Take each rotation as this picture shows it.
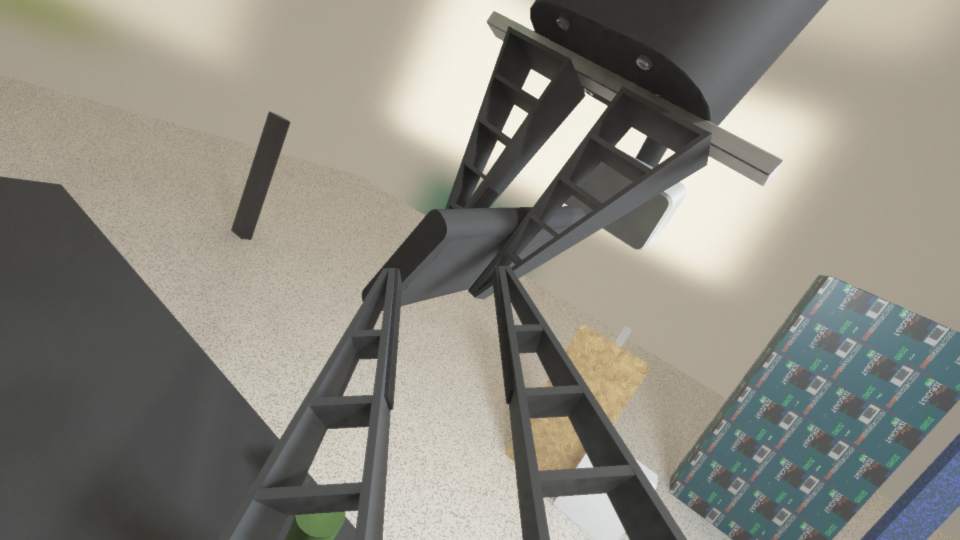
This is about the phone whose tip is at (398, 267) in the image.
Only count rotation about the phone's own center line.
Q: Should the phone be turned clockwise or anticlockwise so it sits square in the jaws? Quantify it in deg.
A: anticlockwise, 19 deg
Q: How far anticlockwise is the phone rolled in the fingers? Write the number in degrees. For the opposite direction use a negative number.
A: -19
